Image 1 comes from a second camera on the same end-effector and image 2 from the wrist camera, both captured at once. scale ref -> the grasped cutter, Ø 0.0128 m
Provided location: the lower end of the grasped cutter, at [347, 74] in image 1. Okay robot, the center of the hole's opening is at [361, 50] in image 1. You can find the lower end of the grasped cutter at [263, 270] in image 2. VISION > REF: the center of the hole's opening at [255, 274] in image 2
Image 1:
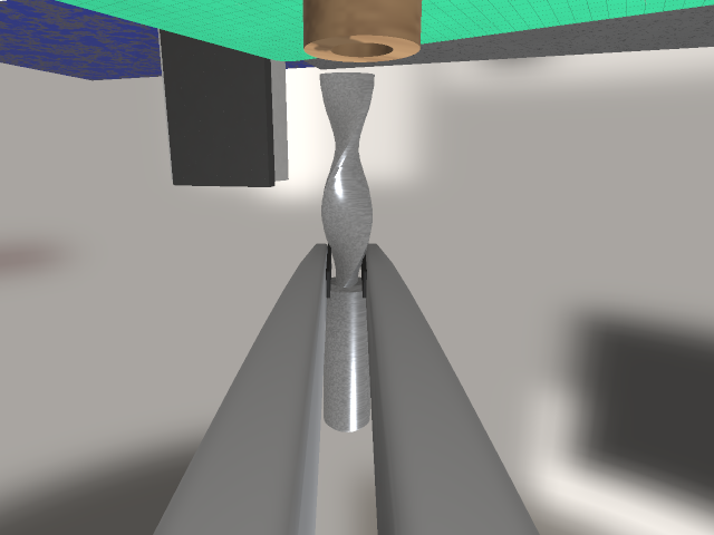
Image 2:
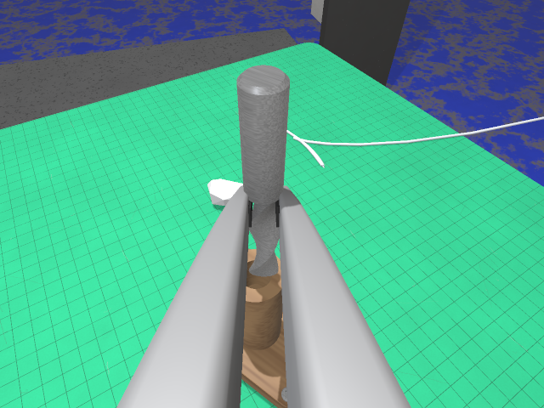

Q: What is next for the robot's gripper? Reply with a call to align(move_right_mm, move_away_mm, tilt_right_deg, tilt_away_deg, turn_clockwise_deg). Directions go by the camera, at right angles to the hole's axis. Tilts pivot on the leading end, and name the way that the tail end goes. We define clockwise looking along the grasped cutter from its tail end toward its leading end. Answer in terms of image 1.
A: align(3.4, 1.6, 0, 0, 0)
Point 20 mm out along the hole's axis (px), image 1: [361, 139]
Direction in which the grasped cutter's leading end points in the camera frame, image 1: [0.00, -0.97, -0.23]
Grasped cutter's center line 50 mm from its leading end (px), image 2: [263, 191]
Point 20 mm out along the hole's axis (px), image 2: [255, 249]
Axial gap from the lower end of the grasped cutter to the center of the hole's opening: 6 mm
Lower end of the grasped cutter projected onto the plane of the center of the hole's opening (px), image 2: [263, 277]
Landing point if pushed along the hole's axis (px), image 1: [347, 48]
